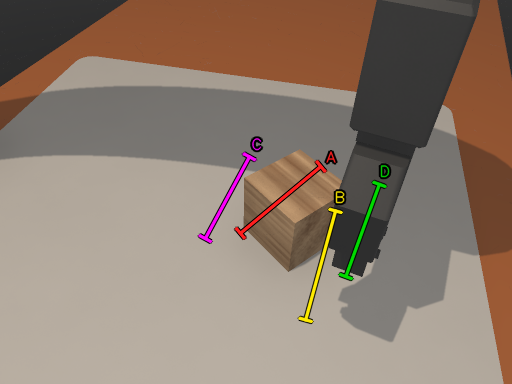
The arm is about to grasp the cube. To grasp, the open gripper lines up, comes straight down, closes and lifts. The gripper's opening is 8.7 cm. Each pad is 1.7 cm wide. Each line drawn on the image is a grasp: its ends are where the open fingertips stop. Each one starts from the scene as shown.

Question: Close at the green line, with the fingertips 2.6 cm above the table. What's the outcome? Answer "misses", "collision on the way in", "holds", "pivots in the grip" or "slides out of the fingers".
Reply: misses

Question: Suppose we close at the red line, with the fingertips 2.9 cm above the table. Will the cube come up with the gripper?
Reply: Yes
